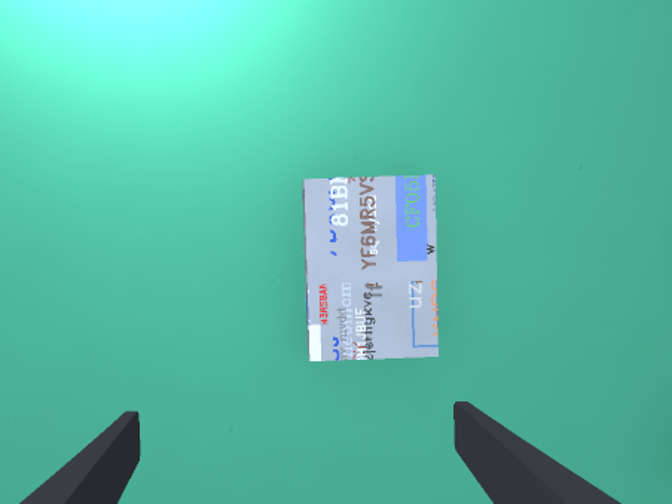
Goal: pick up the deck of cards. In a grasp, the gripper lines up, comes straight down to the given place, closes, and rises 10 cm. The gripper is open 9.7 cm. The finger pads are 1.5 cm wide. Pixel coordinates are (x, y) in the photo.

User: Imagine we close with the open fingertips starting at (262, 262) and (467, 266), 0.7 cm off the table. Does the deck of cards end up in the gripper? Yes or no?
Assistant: Yes
